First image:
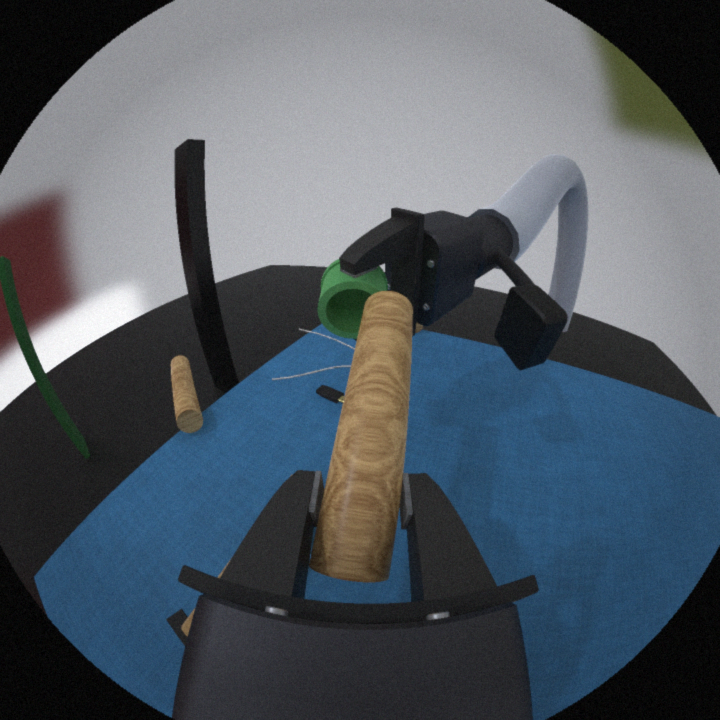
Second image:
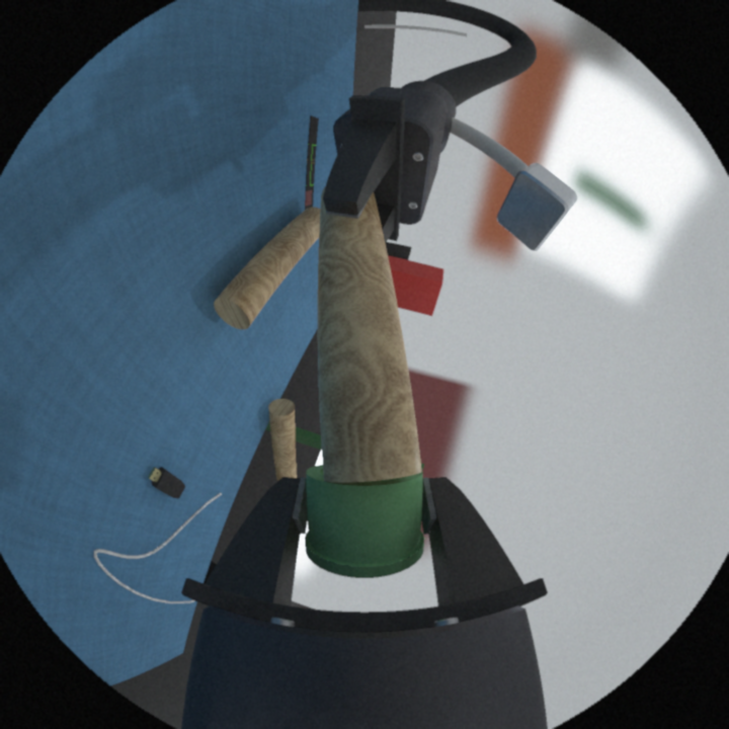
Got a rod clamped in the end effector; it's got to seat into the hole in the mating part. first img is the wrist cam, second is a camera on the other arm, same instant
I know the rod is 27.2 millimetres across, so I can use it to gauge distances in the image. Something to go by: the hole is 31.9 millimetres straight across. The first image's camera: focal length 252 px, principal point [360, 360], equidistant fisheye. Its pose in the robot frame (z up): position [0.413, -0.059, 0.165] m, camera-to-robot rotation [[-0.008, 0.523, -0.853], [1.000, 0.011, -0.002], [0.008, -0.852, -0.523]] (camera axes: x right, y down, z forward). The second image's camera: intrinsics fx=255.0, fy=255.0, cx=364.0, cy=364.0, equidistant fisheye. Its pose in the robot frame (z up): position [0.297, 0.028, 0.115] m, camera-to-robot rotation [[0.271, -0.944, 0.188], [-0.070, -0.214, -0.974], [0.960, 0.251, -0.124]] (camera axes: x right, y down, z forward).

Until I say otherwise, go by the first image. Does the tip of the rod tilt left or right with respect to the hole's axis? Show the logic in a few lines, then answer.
Tip at [388, 310]
50 mm back along its center line: [378, 386]
If it were straight, that would be at [397, 381]
The difference has a component of 18.5 px left
At about 2.34 px/mm, that's 18.5 / 2.34 = 7.9 mm
Its rear end leans asin(7.9 / 50) = 9° that way, so its tip points right
Final answer: right

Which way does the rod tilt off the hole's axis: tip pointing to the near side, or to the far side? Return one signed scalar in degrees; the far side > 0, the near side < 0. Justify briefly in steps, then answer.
If it were straight, the rod would be seen about 36° from end-on
It's seen about 41° from end-on
Its rear end leans 41 - 36 = 5° to the far side, so its tip points to the near side
Final answer: -5

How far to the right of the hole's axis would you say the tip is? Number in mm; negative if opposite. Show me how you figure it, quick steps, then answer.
Tip at [388, 310], hole at [353, 312]
Gap along the axis ≈ 2.6 mm
Pushed straight in, it lands at [388, 307]
Its miss has a component of 35.2 px right
Scale that way ≈ 1.75 px/mm
Offset = 35.2 / 1.75 = 20.1 mm
Final answer: 20.1

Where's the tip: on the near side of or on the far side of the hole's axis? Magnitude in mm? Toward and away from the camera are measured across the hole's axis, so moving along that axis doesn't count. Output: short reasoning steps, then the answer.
The first image: tip at [388, 310], hole at [353, 312]
The second image: tip at [372, 476], hole at [364, 471]
Let g be the gap along the axis, d the offset away from the first image's camera, and s the offset to the right in the first image
s ≈ 20.1 mm
In the first image it looks -2.2 mm out along the axis: 0.59 g + 0.8 d - 0.09 s = -2.2
In the second image it looks -1.6 mm out along the axis: 0.98 g - 0.21 s = -1.6
Solving: g = 2.7 mm, d = -2.5 mm
Final answer: near side, 2.5 mm
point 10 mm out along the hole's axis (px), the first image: [352, 323]
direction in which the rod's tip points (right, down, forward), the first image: [0.16, -0.79, 0.59]
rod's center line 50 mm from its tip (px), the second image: [358, 318]
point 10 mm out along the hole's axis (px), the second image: [364, 443]
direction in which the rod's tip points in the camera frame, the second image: [0.09, 0.93, -0.36]
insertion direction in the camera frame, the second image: [0.00, 0.98, -0.21]
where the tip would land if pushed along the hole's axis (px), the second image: [372, 485]

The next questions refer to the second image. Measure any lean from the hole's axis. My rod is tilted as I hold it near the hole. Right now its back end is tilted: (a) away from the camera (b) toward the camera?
a

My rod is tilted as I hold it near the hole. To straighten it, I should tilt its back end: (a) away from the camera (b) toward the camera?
b

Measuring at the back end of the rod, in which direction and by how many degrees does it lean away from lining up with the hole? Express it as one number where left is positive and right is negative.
+5°
